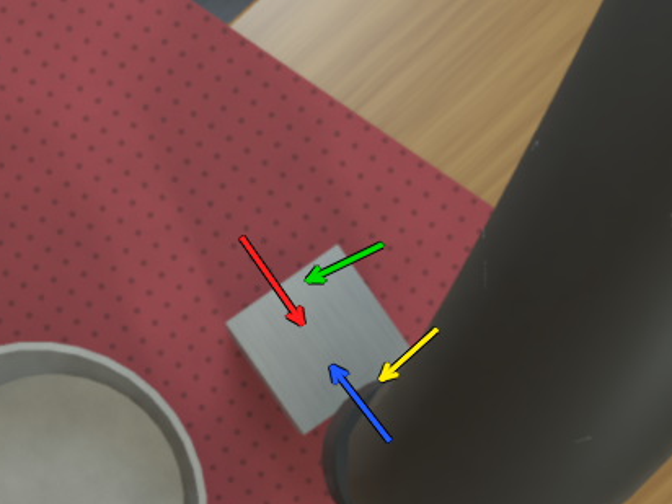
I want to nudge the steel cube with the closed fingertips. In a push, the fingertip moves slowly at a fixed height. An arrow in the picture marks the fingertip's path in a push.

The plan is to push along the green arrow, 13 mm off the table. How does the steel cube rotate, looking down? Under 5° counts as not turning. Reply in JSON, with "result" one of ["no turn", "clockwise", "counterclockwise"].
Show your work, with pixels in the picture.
The push goes from [381, 245] to [308, 280].
In the picture, it goes mostly left.
The center of mass is at [317, 343].
The push's line passes above the center of mass.
Pushing left, above the center of mass, turns it counterclockwise.
Answer: {"result": "counterclockwise"}
